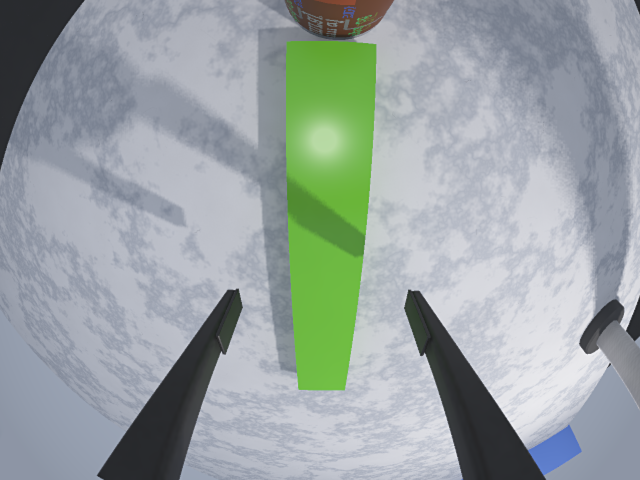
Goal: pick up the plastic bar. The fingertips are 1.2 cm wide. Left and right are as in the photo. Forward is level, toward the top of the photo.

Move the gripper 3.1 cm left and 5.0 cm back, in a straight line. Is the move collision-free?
Yes.

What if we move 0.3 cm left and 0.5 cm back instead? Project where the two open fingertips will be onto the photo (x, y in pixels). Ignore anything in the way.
(237, 304) and (399, 305)

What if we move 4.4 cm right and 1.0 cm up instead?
(330, 314) and (488, 305)

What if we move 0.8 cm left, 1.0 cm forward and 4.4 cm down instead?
(244, 240) and (377, 240)

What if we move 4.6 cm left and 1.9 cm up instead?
(148, 314) and (312, 328)
